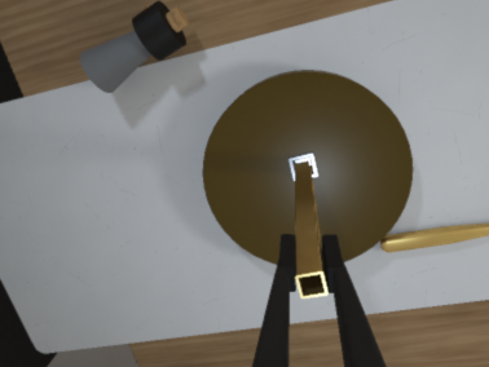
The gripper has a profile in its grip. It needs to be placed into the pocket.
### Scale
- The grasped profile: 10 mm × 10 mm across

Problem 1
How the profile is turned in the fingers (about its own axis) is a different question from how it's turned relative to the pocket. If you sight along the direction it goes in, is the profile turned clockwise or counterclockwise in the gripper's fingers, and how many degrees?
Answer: Counterclockwise, 12 degrees

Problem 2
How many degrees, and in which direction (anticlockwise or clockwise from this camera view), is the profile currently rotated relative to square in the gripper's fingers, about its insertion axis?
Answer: 12°, anticlockwise

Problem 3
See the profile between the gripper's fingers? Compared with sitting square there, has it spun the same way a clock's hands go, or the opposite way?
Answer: It has spun the opposite way to a clock's hands, by 12°.
